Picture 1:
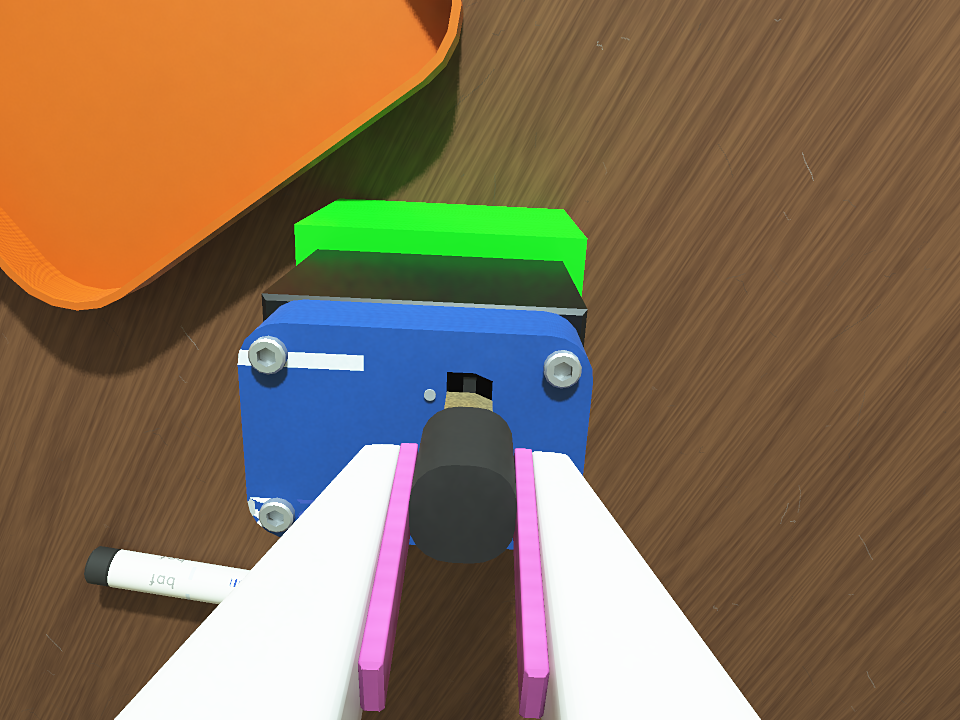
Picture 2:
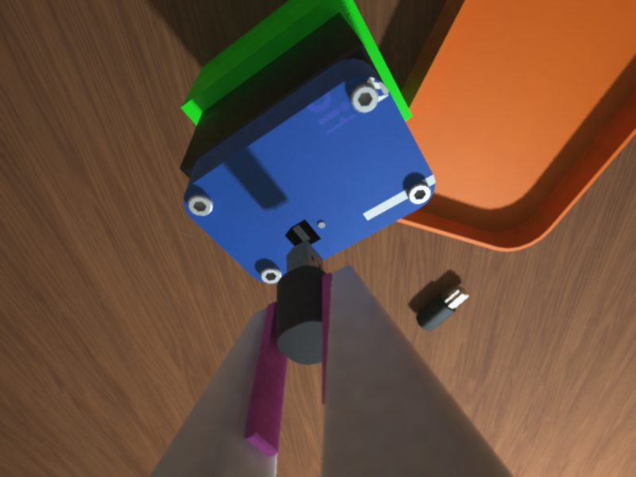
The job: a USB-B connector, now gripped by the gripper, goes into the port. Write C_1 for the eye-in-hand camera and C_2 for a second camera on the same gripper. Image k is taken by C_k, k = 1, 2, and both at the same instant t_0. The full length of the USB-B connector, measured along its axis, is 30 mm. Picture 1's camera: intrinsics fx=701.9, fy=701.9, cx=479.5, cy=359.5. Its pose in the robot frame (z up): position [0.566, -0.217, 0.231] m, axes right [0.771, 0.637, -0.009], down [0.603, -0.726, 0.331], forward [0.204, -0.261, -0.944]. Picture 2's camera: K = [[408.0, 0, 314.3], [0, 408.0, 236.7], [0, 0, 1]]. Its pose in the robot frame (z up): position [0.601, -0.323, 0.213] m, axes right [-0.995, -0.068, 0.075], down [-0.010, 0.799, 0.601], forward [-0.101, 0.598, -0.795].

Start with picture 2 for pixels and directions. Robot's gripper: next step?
It's lined up and straight, so push it straight in.
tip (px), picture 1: (468, 415)
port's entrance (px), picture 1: (469, 396)
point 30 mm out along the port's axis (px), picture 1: (463, 483)
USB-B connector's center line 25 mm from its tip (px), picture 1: (463, 495)
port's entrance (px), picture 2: (301, 235)
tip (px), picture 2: (303, 255)
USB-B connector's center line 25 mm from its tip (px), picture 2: (309, 327)
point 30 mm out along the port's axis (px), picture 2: (308, 314)
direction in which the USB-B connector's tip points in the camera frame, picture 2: [-0.08, -0.60, 0.80]
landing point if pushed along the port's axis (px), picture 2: (301, 236)
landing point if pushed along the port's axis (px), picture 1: (470, 395)
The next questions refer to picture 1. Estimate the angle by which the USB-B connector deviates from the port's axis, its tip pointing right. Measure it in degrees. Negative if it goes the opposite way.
0
